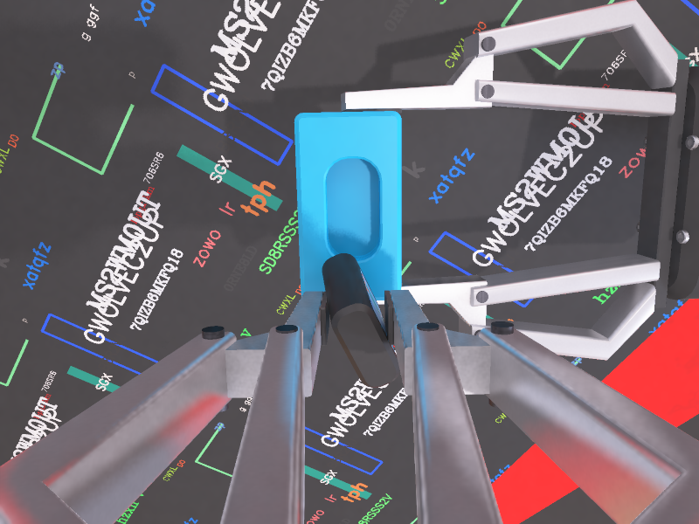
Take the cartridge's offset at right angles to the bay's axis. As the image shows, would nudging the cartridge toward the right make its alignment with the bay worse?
No
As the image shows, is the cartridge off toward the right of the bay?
No
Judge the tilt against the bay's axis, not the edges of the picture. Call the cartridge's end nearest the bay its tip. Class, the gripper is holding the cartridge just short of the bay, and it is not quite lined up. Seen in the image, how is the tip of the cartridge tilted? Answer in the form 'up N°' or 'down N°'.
up 11°
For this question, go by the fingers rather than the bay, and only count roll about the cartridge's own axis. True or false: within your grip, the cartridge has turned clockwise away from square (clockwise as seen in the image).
False
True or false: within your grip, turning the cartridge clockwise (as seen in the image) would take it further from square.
False
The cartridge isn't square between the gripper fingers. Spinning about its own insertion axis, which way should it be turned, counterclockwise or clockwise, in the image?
clockwise
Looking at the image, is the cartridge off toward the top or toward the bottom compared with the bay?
It's off toward the bottom of the image.
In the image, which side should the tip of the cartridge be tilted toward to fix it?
Right
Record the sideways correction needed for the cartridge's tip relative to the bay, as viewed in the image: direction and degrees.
Right, 7°
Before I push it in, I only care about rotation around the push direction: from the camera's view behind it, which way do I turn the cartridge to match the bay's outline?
Clockwise
